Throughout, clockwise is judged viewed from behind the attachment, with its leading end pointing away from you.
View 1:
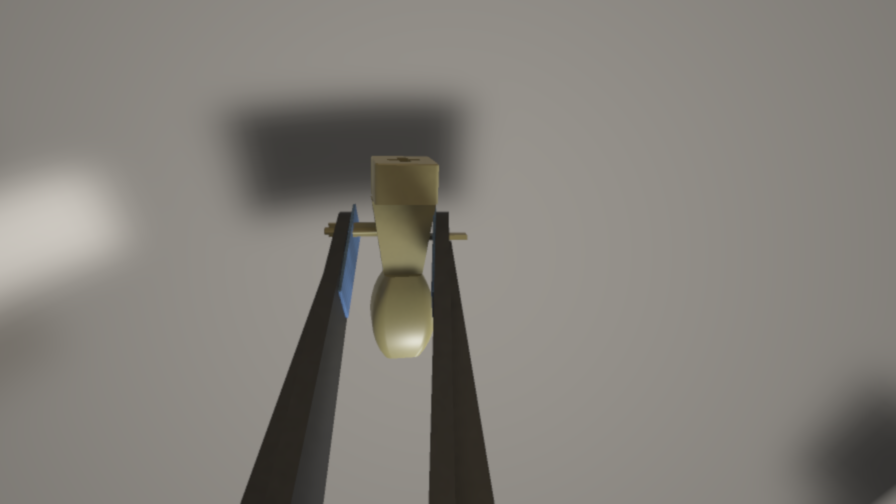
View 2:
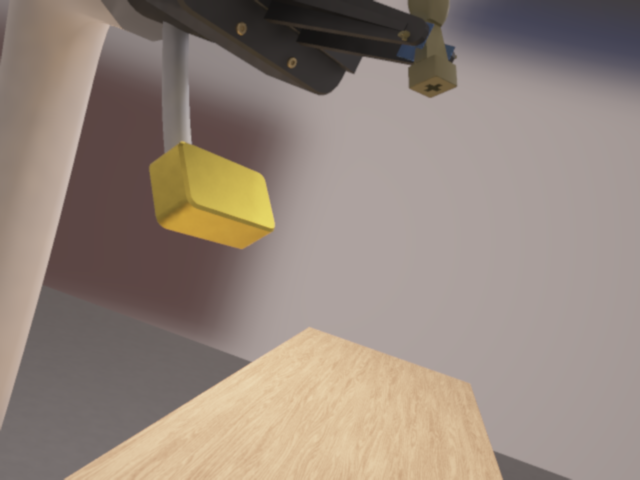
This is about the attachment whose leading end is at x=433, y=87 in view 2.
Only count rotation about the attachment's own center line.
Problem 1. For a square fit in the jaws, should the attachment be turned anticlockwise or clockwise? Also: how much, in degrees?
Anticlockwise, 12°

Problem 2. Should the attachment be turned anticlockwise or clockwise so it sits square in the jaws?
Anticlockwise
